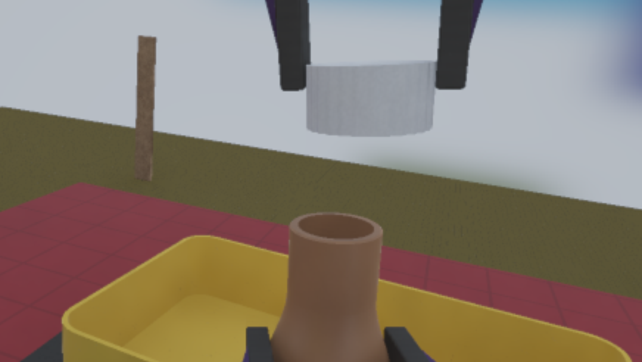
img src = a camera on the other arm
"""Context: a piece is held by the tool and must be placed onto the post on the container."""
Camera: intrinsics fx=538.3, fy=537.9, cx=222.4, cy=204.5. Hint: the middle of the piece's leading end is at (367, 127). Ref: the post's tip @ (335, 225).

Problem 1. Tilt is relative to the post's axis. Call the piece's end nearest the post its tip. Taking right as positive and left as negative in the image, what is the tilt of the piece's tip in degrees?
2°
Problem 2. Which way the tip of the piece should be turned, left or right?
It should be turned to the left.
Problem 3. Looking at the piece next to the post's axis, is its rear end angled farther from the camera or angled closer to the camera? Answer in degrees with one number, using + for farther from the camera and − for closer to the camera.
0
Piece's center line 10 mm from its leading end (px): (369, 82)
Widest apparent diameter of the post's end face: 90 px
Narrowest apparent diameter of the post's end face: 28 px
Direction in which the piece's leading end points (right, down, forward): [0.04, 0.96, 0.28]
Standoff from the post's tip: 24.3 mm
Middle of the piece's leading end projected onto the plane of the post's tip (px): (359, 227)
